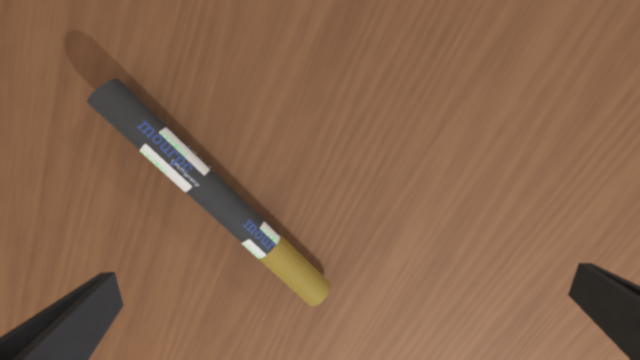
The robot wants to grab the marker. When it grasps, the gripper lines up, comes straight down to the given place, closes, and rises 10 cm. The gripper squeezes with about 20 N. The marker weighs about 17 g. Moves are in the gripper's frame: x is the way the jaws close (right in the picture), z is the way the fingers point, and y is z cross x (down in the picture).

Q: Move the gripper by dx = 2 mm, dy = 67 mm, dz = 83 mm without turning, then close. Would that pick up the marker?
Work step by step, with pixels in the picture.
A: Open fingertips: (235, 286) and (425, 282)
Their height above the table: 9 mm
Way in: clear.
The fingers overlap it by 8 mm from their tips.
They meet a corner or a slope.
That's too steep for friction to hold.
Answer: No.

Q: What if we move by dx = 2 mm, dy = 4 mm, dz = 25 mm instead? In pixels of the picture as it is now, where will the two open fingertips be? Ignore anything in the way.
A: (175, 242) and (513, 237)

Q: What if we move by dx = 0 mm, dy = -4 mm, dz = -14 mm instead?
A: (71, 324) and (637, 309)
